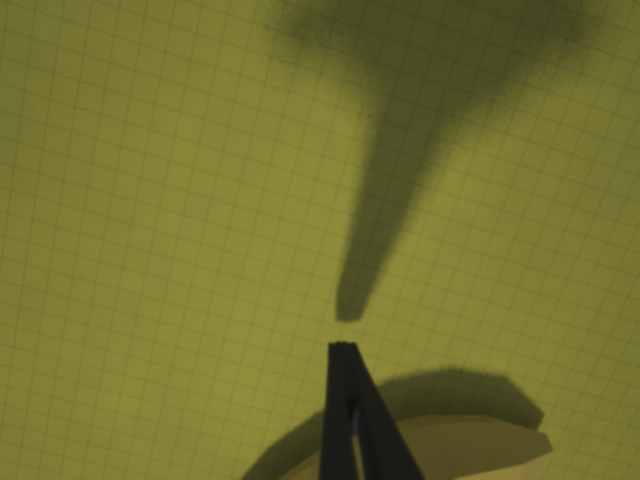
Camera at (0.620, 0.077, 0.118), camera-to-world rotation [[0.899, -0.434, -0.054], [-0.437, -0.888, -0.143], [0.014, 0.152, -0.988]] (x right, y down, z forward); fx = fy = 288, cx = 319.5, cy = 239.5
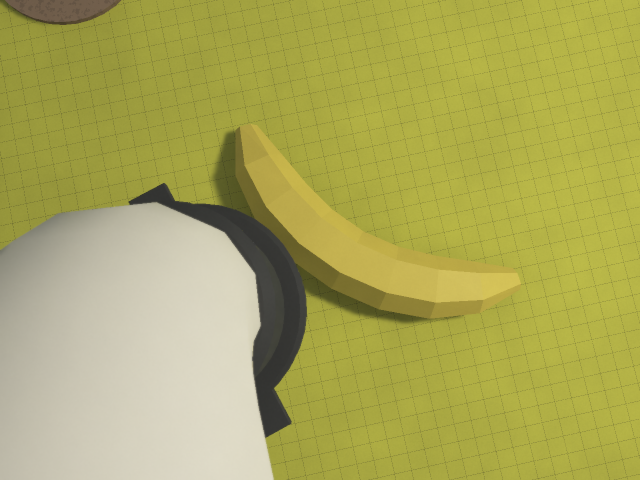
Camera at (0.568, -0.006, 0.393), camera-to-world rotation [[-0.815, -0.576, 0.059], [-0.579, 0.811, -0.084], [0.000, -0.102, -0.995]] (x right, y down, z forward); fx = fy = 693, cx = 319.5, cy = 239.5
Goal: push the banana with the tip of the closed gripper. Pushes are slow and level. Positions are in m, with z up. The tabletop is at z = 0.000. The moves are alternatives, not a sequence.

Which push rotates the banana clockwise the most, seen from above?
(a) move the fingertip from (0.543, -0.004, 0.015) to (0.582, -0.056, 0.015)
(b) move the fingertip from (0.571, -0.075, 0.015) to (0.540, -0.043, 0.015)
(b)

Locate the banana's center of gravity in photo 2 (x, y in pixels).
(355, 245)
